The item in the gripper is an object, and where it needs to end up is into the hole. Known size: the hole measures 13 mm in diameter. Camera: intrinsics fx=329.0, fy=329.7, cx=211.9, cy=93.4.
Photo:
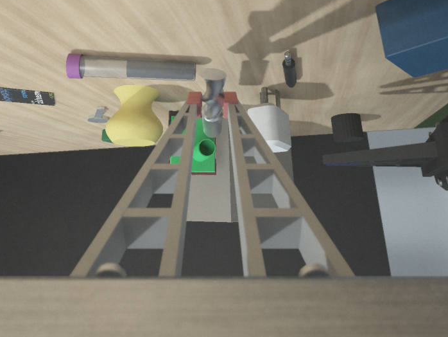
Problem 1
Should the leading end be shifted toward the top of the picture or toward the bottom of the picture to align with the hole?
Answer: Down
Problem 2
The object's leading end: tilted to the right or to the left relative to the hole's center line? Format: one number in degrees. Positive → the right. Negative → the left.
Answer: 14
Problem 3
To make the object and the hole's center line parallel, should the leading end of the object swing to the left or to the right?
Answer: Left
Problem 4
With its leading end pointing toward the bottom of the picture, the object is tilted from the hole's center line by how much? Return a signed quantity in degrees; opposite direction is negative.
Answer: 2
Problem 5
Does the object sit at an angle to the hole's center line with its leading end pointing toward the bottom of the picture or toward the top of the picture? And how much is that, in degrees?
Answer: 2 degrees down
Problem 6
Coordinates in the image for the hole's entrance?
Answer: (206, 147)
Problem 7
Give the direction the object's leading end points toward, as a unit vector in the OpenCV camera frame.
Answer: [0.00, 0.36, 0.93]
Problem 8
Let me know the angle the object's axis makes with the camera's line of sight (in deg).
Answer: 15
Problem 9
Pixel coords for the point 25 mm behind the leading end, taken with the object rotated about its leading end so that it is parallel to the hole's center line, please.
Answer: (221, 120)
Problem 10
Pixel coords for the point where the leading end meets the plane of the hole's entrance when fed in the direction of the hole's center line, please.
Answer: (199, 141)
